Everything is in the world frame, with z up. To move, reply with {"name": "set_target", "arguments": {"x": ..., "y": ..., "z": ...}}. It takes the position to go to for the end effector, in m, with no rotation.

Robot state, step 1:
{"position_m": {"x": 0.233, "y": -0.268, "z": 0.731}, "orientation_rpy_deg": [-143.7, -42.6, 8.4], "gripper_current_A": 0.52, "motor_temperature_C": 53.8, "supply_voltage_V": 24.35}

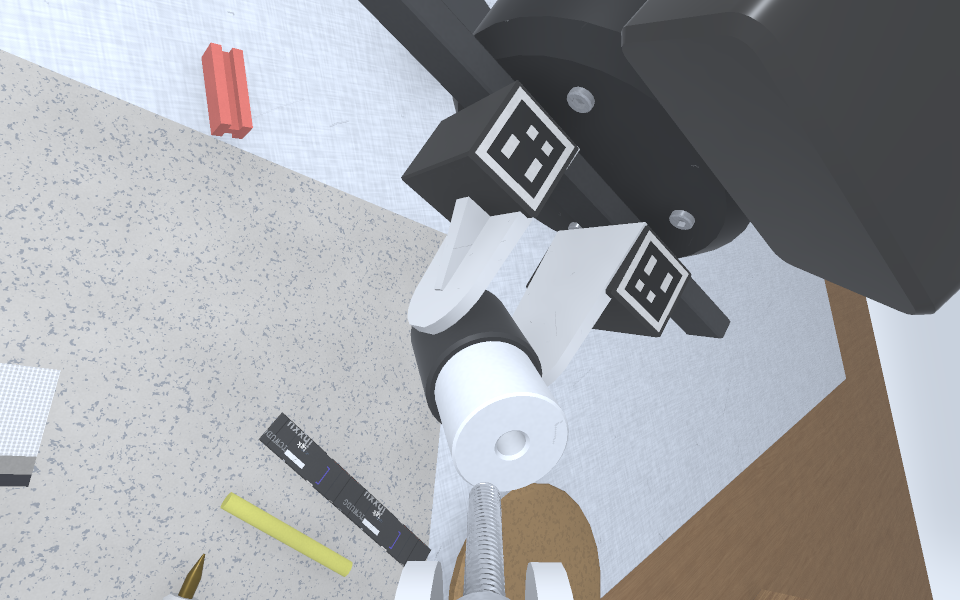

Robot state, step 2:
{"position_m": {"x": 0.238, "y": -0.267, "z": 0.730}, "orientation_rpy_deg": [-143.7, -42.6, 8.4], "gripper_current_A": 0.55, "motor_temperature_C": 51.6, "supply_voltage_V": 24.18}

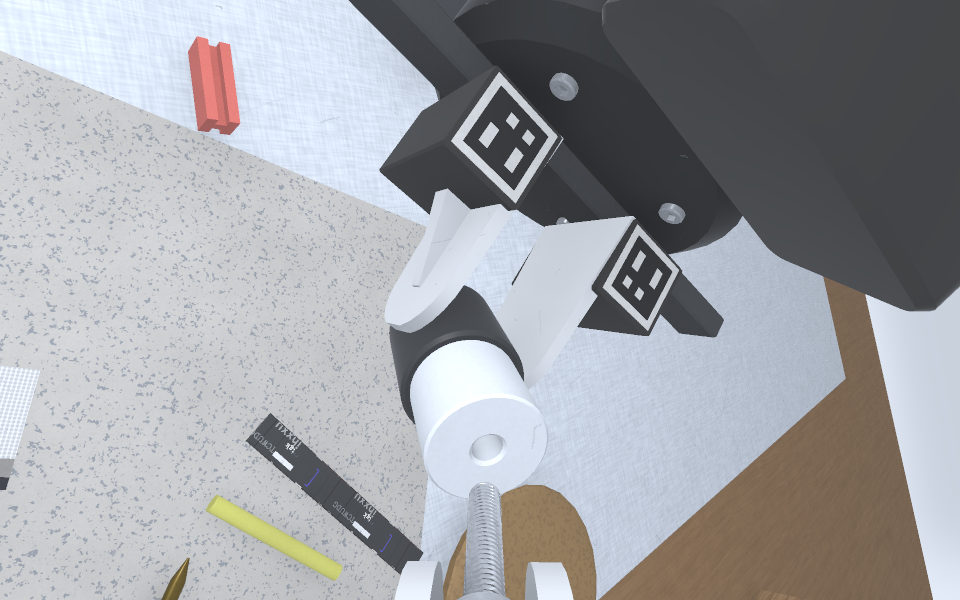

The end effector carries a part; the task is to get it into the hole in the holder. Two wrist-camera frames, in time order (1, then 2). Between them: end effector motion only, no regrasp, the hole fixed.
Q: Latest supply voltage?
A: 24.18 V
